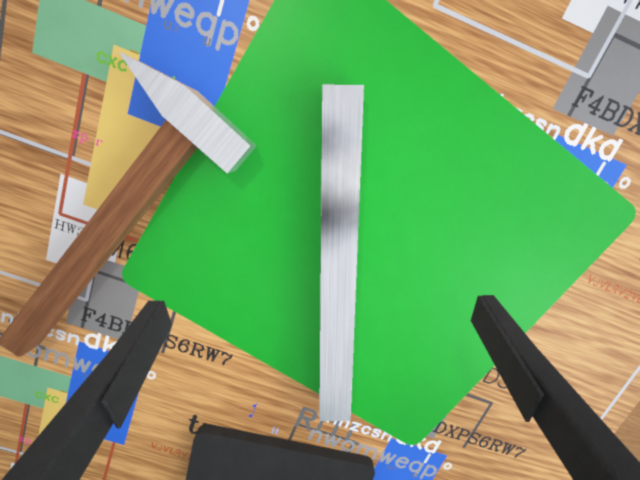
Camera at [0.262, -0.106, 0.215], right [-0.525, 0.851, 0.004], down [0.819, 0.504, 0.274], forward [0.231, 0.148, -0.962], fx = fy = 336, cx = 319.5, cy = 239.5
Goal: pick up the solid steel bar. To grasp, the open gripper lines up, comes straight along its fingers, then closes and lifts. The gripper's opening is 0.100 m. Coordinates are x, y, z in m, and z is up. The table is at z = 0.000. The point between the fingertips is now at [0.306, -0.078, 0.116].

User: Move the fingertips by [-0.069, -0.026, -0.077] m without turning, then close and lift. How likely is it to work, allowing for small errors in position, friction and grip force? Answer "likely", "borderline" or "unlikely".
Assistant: unlikely
